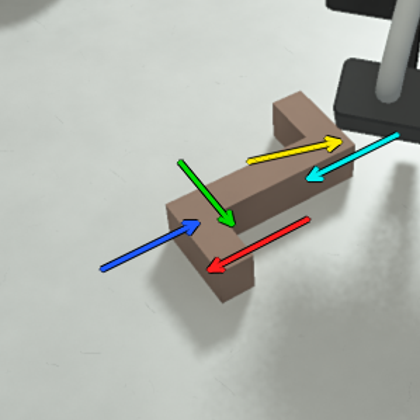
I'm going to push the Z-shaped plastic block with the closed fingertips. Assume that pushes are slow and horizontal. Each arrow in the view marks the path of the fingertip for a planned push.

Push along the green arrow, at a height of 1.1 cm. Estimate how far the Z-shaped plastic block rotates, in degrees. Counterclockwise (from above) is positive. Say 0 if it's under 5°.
24
